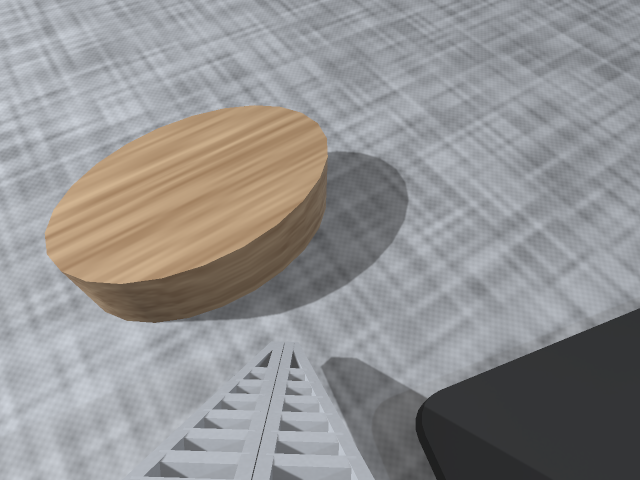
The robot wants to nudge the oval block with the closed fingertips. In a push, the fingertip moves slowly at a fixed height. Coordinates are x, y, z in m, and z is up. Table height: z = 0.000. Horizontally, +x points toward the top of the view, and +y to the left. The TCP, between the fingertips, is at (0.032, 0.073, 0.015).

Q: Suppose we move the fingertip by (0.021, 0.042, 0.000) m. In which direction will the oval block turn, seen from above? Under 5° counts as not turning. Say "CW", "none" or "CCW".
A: CW

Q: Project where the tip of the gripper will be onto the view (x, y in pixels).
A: (156, 283)

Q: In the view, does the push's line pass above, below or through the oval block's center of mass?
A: Below it

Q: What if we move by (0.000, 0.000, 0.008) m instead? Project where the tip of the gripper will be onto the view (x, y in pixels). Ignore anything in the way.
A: (282, 339)

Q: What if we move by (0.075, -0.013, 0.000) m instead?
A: (327, 158)

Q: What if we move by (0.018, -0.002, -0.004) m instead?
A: (294, 297)

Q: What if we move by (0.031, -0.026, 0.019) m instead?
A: (373, 225)

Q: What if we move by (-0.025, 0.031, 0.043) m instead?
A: (87, 411)

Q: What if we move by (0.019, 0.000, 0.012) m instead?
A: (285, 269)
